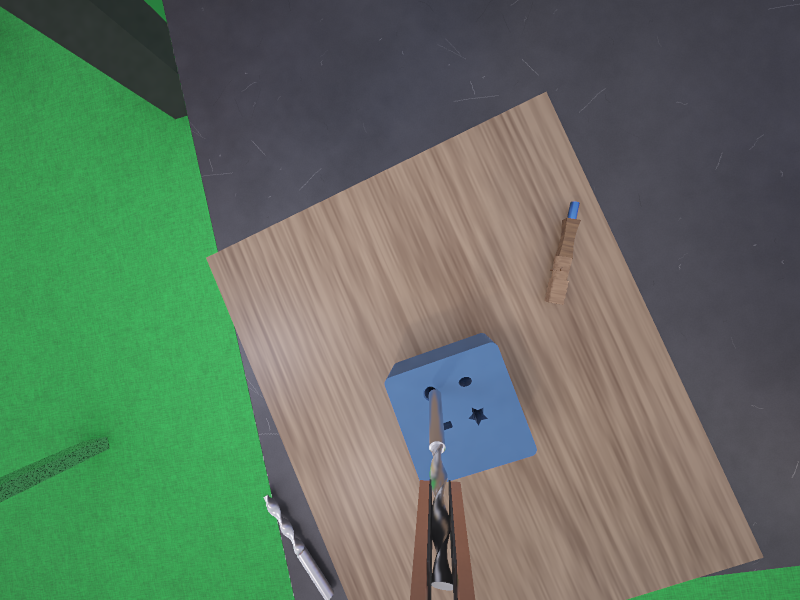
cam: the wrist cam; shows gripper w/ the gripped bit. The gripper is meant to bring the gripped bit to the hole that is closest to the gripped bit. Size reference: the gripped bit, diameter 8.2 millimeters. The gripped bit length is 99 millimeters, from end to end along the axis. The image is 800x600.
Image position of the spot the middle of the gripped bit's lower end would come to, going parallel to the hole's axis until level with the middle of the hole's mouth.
[435, 390]
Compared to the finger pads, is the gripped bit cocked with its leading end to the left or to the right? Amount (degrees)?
1 degree left
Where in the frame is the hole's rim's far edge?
[430, 399]
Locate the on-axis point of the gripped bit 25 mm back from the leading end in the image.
[436, 421]
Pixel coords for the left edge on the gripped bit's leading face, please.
[429, 393]
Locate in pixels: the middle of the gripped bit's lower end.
[434, 394]
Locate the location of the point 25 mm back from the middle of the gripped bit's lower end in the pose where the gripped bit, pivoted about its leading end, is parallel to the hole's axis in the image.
[434, 410]
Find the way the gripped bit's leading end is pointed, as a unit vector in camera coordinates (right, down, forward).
[0.06, -0.27, 0.96]
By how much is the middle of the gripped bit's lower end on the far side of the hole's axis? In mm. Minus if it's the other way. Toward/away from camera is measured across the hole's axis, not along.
-2.3
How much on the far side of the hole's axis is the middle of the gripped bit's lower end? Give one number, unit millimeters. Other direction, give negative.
-2.3
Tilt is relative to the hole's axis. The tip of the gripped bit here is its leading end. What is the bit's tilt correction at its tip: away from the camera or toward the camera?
The tip needs 15° away from the camera.
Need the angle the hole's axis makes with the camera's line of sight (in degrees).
20
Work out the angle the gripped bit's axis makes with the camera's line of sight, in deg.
36
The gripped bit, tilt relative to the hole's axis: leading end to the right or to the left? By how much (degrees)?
2 degrees left
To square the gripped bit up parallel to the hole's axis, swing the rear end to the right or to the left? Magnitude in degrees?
2 degrees left
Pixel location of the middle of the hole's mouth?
[430, 393]
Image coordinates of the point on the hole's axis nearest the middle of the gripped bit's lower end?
[430, 397]
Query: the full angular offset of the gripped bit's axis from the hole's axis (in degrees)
16
